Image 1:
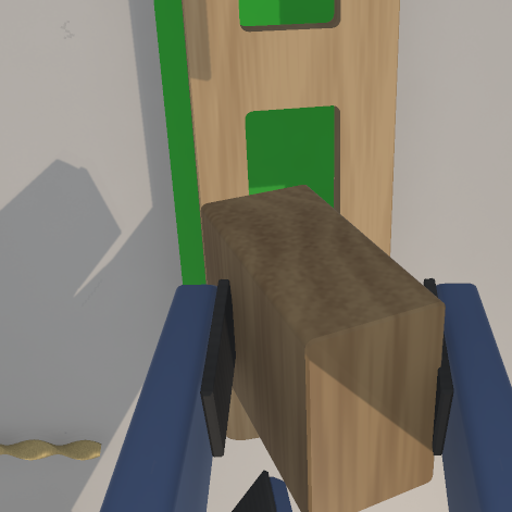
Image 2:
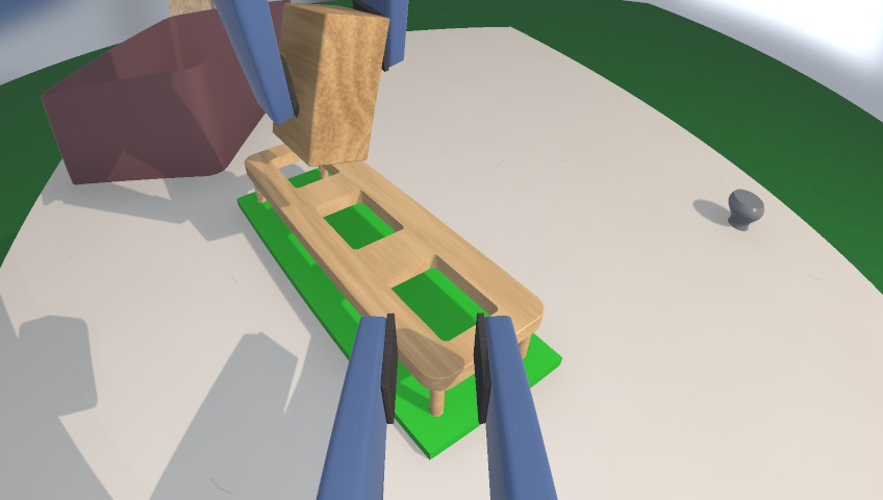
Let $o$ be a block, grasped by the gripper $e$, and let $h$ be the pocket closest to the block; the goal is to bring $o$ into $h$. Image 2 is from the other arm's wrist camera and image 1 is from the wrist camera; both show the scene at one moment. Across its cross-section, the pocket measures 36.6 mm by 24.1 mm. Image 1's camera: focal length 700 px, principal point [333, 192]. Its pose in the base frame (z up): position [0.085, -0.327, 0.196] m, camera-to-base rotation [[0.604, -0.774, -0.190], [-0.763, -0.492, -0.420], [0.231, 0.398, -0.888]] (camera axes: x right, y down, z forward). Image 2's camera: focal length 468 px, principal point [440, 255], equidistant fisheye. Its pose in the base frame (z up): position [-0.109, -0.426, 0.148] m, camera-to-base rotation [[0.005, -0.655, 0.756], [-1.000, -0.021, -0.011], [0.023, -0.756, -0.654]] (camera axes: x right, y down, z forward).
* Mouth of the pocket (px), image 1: [294, 176]
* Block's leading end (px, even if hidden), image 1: [259, 270]
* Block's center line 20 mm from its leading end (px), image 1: [299, 321]
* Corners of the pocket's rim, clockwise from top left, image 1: [244, 111], [340, 105], [339, 234], [251, 244]
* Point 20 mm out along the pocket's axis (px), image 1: [310, 209]
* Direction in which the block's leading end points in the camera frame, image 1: [-0.44, -0.36, 0.82]
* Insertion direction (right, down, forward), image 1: [-0.23, -0.40, 0.89]
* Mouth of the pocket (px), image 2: [357, 217]
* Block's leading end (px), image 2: [317, 145]
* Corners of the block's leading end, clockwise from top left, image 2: [272, 132], [323, 127], [366, 160], [309, 167]
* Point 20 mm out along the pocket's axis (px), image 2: [353, 176]
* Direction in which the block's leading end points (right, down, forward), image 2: [-0.20, 0.83, 0.53]
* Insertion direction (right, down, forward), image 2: [-0.02, 0.76, 0.65]
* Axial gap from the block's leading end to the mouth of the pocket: 40.1 mm
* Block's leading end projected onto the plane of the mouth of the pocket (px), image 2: [329, 233]
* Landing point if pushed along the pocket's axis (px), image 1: [238, 192]
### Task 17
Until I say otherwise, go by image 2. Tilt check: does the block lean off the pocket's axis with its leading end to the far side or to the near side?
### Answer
Near side
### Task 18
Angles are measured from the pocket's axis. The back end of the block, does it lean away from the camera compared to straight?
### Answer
Yes
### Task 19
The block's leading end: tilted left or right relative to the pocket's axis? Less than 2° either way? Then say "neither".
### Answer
Left
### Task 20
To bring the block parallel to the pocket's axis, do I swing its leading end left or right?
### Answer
Right
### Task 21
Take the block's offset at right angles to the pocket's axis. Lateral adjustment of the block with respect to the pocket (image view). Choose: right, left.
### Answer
Right
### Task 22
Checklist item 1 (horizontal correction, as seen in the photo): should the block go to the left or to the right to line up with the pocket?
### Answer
Right
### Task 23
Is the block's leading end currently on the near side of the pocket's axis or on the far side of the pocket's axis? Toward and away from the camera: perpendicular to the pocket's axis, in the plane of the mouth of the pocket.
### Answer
Near side
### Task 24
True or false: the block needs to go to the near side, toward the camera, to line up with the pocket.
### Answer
False
